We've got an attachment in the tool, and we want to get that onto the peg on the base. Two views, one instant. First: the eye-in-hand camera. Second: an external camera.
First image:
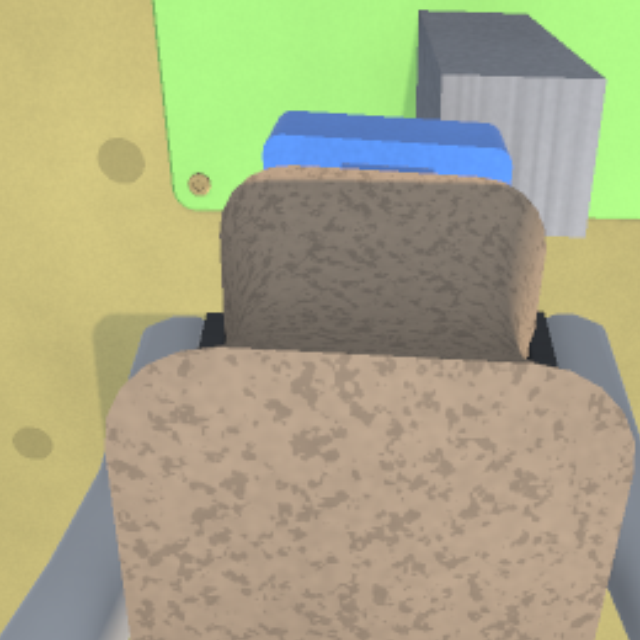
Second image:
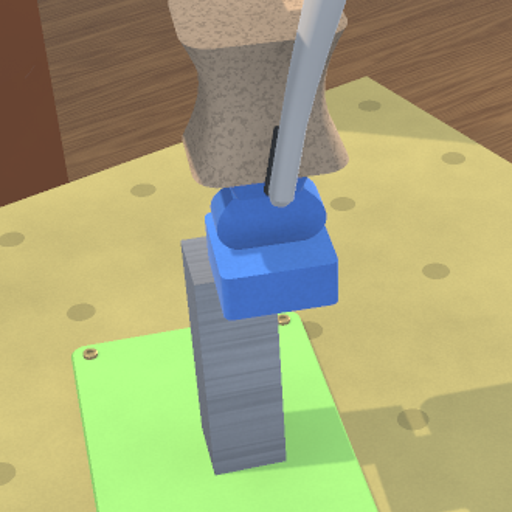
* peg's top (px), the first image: (517, 160)
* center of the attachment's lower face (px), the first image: (385, 225)
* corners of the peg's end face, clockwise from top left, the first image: (442, 74), (606, 79), (585, 237), (434, 234)
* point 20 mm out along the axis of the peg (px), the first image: (545, 213)
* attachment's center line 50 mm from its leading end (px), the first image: (373, 459)
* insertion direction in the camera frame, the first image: [-0.04, -0.50, 0.86]
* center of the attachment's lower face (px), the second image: (272, 278)
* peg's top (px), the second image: (227, 255)
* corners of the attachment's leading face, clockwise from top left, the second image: (207, 254), (315, 238), (340, 304), (225, 322)
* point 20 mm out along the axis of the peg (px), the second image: (220, 183)
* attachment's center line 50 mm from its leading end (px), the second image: (260, 82)
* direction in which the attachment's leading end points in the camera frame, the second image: [0.00, 0.77, 0.64]
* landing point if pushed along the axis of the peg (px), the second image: (272, 288)
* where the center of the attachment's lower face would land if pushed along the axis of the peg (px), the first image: (385, 218)

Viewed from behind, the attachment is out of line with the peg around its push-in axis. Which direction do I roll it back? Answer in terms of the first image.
Counterclockwise

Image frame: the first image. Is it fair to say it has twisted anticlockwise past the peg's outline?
No

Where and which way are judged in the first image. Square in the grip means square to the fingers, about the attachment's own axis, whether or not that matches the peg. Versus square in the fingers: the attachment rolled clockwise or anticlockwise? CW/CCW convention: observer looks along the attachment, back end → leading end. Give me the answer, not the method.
clockwise

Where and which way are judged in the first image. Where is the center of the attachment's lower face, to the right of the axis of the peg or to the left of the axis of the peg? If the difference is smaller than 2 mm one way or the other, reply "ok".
left

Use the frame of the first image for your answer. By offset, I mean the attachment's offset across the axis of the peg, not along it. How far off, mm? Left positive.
17 mm

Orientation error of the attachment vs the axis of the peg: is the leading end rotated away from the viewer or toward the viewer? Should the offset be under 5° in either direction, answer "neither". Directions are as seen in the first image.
neither

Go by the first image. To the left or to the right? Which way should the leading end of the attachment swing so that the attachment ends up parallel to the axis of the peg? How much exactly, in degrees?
left, 1.4°

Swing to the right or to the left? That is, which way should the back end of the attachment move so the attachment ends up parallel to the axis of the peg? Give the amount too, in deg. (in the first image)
right, 1.4°

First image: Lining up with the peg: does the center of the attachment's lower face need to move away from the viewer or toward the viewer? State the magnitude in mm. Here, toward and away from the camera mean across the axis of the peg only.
toward, 3 mm

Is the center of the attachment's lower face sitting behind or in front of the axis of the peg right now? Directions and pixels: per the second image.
in front

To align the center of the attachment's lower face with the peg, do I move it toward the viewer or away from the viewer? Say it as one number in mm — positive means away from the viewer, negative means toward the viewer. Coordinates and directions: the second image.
14
